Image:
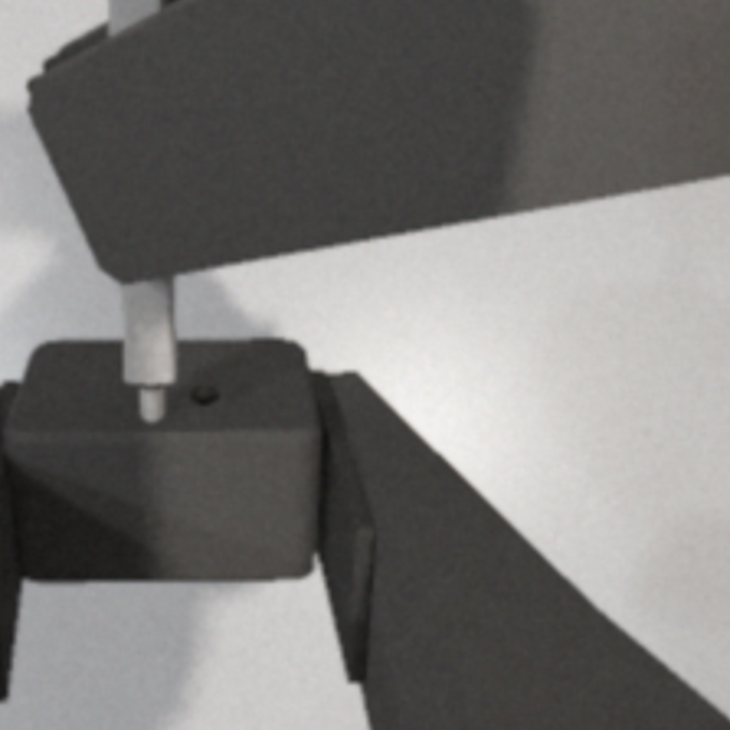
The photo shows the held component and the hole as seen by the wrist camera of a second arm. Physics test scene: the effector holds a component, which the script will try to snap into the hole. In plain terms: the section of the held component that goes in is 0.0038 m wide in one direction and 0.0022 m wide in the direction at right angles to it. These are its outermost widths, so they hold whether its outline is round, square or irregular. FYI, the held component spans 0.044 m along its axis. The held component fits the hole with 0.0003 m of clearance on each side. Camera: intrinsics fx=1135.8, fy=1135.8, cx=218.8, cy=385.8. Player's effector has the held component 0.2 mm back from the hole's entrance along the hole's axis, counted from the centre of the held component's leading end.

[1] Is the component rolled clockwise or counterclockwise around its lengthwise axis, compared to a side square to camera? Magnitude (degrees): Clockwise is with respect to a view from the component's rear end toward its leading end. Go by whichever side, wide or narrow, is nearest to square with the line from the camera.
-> Hard to tell from this view: somewhere between 36° clockwise and 1° counterclockwise. A closer look or another angle would help.

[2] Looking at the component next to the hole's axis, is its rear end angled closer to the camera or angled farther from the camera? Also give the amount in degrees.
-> 0°

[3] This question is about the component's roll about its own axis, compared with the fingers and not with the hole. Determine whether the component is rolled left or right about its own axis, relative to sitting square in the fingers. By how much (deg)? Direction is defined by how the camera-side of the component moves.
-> Can't tell exactly from this view: somewhere between 23° left and 15° right. I'd look again from closer, or from another side.

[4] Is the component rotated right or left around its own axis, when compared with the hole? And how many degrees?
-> Hard to tell from this view: probably between 32° left and 5° right. I'd look again from closer, or from another side.

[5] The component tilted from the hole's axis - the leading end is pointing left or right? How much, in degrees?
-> 0°

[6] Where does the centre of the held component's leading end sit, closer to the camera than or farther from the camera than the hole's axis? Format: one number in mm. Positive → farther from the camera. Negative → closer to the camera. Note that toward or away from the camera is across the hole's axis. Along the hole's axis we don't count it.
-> -3.3

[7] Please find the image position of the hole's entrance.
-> x=204, y=395

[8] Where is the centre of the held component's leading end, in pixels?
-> x=153, y=411

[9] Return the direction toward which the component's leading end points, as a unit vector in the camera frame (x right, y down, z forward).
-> [0.01, 0.90, 0.44]

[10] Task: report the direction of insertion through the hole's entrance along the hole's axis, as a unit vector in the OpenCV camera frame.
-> [0.01, 0.90, 0.44]

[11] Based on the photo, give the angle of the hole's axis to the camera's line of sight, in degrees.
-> 63°

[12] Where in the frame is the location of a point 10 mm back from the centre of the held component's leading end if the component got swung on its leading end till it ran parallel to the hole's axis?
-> x=149, y=311

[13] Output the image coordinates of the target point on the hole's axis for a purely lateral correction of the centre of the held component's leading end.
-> x=204, y=393

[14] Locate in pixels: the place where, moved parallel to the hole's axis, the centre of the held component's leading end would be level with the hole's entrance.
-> x=153, y=412
